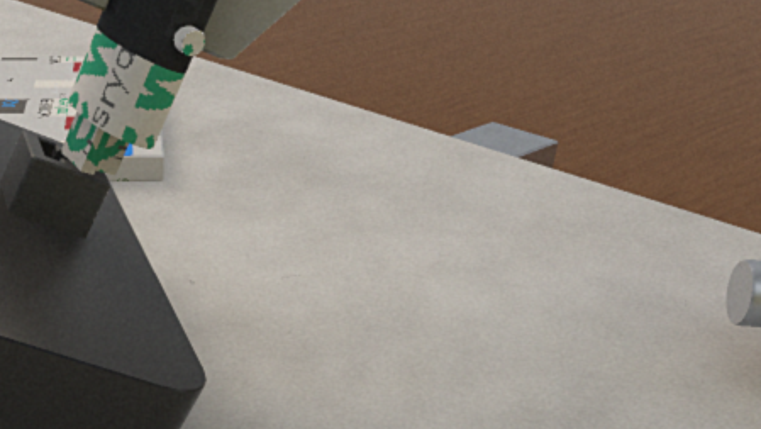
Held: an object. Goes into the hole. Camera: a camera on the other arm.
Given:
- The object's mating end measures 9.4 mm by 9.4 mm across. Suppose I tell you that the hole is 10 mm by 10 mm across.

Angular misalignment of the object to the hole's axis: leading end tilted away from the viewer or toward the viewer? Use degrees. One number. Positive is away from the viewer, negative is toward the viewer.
-1.1
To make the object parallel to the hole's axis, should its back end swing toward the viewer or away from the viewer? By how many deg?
1.1° toward
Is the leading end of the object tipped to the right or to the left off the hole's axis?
Right
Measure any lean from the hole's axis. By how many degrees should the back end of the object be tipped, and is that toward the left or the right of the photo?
2.5°, toward the right.
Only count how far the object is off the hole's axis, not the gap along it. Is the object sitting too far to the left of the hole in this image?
No
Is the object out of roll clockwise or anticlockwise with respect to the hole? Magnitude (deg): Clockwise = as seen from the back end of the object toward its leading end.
14.8° anticlockwise
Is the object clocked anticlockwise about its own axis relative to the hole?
Yes
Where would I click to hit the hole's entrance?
[66, 155]
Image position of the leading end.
[91, 166]
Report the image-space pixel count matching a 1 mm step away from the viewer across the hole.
1.4
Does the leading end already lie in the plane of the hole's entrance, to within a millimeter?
Yes
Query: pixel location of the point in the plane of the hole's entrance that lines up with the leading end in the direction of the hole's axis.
[90, 169]
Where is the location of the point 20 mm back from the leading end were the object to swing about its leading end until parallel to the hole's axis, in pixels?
[136, 69]
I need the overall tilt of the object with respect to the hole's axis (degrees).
2.8
